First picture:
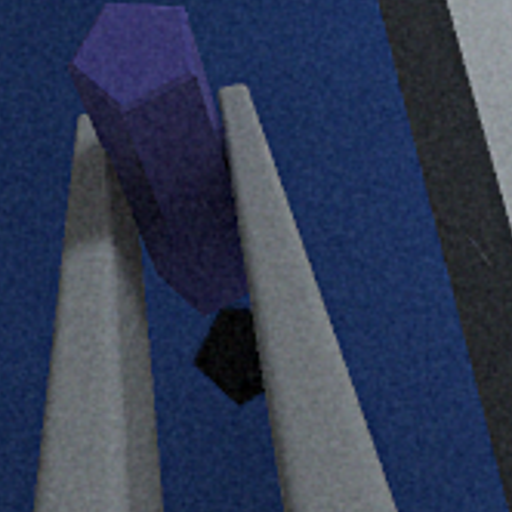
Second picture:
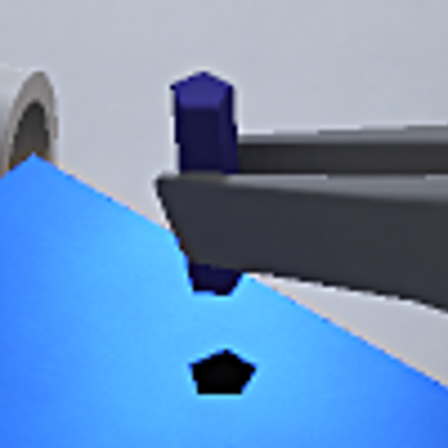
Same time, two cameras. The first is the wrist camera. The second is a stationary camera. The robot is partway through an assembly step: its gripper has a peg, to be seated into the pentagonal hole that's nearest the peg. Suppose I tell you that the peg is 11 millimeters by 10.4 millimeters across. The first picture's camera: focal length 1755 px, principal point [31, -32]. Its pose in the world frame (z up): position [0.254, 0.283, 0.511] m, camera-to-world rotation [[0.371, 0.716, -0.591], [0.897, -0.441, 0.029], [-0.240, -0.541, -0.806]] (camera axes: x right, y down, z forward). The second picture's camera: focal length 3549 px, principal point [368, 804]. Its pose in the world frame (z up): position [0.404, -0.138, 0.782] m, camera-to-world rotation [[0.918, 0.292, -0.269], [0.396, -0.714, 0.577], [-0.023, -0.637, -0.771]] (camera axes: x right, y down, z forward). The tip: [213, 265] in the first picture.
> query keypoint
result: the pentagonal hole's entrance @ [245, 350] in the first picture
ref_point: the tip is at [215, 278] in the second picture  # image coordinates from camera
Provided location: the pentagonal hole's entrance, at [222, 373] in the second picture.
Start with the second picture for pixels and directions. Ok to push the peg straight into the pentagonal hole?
Yes. It's lined up and straight, so push it straight in.
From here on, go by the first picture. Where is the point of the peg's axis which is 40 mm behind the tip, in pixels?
[140, 69]
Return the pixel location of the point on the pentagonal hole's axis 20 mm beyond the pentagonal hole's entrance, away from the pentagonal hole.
[218, 279]
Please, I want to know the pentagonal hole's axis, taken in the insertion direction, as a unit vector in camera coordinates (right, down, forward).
[0.24, 0.54, 0.81]
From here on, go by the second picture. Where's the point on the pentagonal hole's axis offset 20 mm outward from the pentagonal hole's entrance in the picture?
[216, 293]
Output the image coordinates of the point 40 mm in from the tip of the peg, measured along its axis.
[202, 104]
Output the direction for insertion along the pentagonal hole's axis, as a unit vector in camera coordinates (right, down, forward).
[0.02, 0.64, 0.77]
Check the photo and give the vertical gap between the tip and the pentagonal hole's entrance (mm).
23.6 mm
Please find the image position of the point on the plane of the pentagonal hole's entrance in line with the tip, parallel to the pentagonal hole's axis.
[222, 373]
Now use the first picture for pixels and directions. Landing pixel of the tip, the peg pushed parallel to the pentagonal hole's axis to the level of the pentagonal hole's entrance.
[246, 350]
